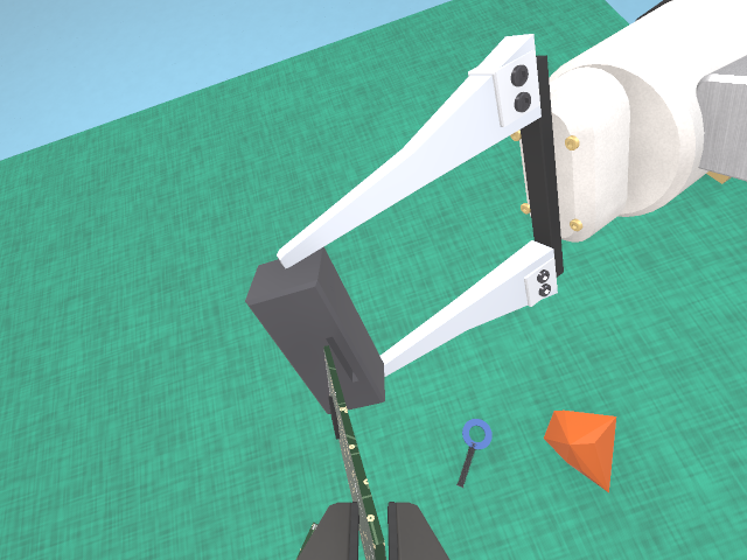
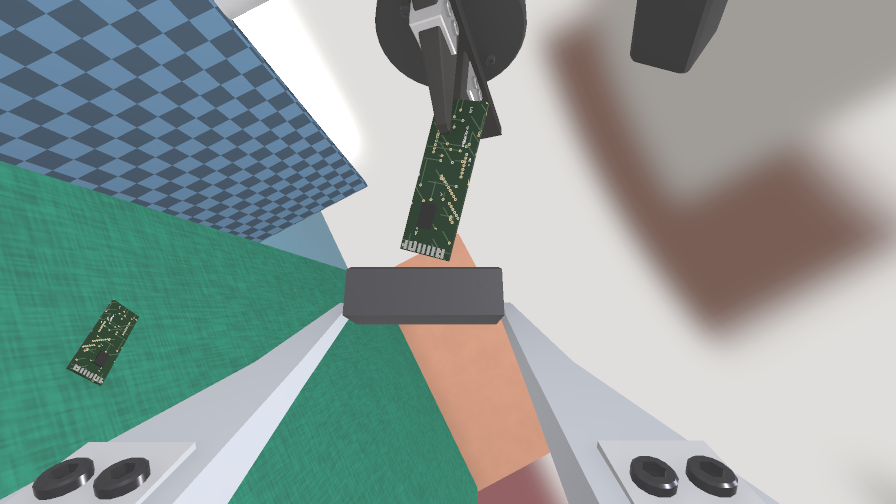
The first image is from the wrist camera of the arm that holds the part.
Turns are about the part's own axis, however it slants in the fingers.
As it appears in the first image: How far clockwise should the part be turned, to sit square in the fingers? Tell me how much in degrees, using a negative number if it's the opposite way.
5

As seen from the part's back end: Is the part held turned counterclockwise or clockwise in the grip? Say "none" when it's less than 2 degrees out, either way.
counterclockwise

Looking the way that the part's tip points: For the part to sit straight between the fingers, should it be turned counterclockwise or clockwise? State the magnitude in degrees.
5 degrees clockwise
